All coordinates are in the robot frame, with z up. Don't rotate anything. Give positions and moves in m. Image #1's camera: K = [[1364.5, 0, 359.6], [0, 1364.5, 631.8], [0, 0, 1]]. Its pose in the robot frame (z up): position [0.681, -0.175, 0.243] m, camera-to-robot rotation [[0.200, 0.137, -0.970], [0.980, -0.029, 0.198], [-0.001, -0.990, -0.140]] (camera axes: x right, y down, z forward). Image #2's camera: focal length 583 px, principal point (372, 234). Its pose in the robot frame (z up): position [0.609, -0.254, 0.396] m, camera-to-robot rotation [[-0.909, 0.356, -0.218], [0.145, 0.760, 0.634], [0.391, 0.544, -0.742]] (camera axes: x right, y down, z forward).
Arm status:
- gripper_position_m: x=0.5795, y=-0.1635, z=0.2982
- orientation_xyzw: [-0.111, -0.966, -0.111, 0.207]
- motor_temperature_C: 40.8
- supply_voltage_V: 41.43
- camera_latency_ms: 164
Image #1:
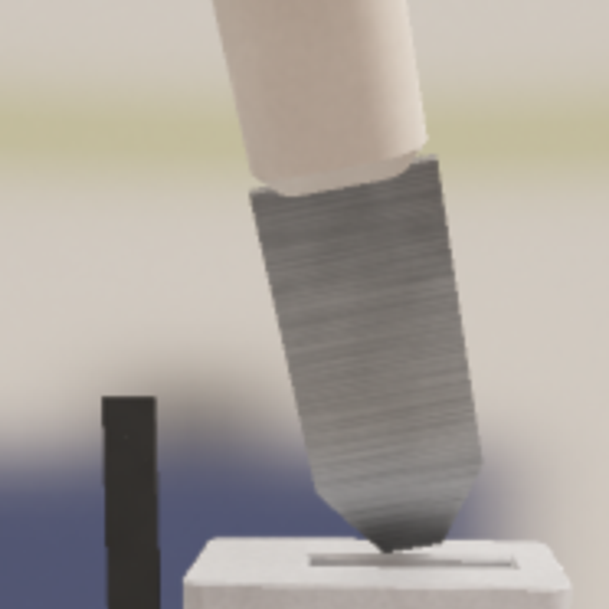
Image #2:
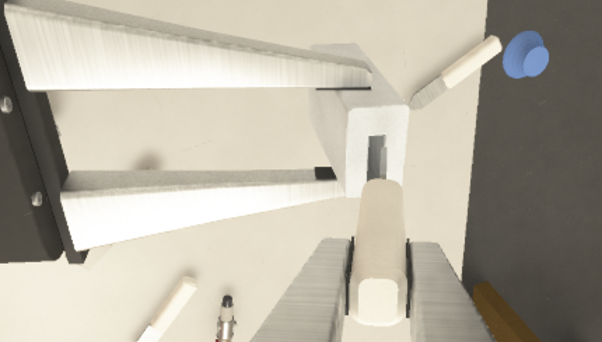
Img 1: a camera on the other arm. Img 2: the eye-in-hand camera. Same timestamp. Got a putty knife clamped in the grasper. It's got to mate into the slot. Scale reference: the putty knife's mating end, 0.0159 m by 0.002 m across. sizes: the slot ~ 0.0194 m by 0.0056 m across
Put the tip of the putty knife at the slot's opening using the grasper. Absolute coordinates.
x=0.5820, y=-0.1643, z=0.2971
